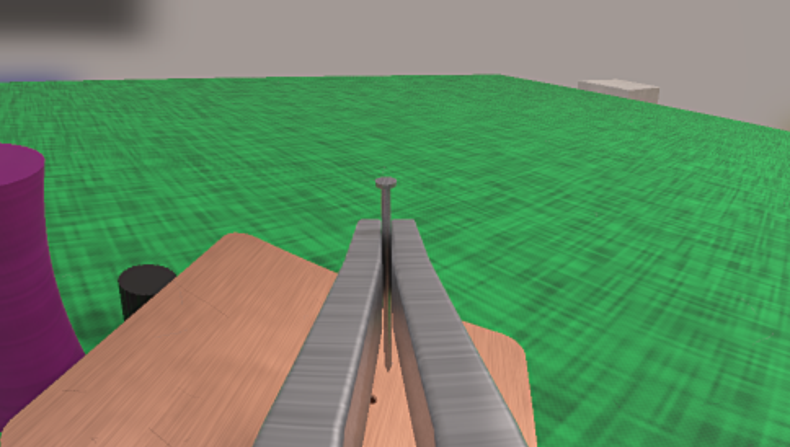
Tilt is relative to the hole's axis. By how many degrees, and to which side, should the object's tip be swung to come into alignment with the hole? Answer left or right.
19 degrees, left
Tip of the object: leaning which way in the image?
Right
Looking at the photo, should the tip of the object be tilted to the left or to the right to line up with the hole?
To the left.
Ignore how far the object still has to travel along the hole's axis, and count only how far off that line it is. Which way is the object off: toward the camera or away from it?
Away from the camera, 2 mm.
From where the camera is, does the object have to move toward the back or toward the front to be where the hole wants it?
front
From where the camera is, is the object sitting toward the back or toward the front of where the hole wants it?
back
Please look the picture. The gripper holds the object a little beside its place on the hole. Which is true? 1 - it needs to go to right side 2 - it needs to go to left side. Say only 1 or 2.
2
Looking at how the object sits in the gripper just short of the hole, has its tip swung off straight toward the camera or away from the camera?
Its tip has swung 8° away from the camera.
